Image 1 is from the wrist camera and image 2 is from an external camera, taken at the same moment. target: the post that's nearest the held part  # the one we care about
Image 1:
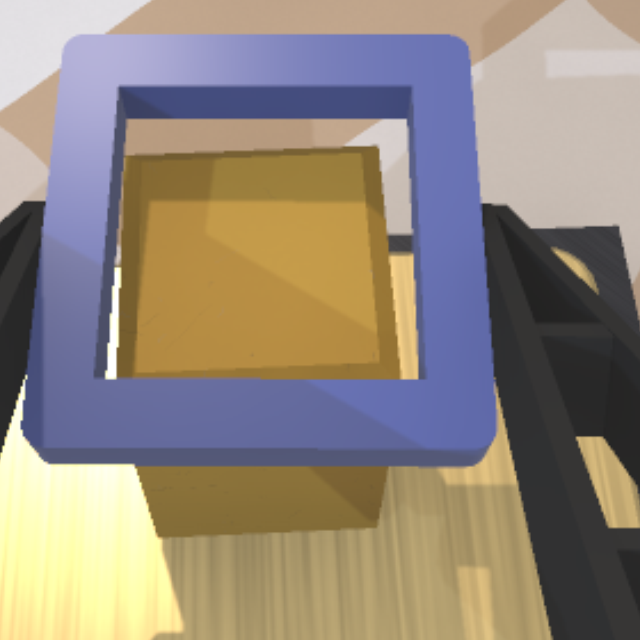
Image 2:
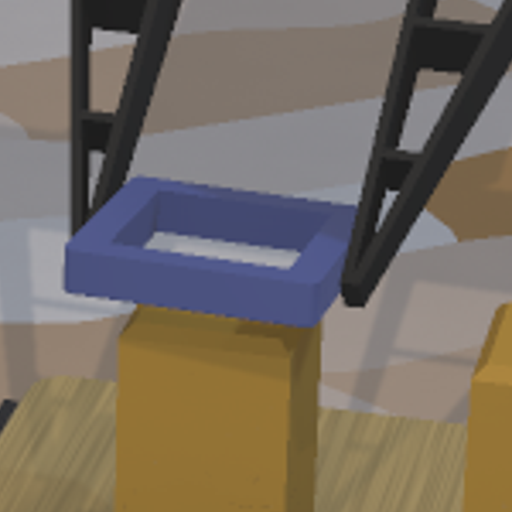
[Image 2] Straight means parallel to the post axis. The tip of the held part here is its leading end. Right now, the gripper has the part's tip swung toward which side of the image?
Left
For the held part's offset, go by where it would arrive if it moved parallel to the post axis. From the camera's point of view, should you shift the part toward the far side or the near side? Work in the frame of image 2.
The near side
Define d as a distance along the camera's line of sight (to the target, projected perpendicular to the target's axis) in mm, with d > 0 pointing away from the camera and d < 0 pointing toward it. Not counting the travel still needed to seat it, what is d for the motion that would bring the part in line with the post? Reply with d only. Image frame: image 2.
-1.6
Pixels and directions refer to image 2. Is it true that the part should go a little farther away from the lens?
No
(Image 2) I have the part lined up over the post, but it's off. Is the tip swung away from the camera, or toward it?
Toward the camera.
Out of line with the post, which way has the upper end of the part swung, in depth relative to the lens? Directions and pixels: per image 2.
Away from the lens
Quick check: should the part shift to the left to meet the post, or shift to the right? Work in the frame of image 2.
It should shift to the right.
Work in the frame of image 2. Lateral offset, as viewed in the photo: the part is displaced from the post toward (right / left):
Left
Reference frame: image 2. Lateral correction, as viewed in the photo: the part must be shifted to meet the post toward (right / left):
Right
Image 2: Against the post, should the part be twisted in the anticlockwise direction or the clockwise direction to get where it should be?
anticlockwise
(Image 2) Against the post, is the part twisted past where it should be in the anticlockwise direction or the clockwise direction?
clockwise
